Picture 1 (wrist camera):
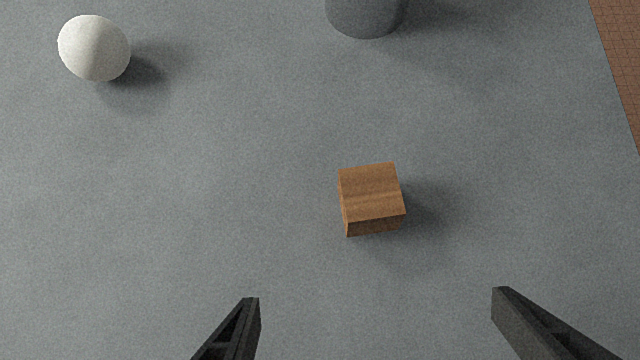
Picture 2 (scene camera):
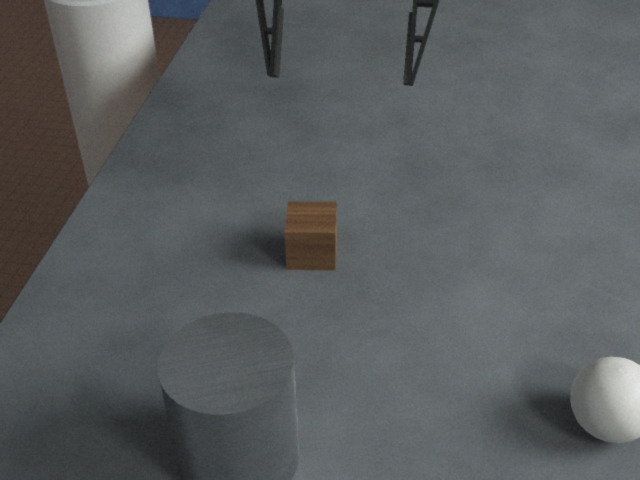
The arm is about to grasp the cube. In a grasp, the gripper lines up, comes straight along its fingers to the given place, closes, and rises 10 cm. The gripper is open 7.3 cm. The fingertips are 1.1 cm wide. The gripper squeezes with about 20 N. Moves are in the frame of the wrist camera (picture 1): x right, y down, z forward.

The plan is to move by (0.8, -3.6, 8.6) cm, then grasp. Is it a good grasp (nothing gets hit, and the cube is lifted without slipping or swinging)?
Yes.

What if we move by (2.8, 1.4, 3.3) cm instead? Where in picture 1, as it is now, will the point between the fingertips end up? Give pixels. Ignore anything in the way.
(434, 318)

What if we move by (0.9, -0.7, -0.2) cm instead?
(404, 287)

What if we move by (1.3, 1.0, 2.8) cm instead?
(400, 311)
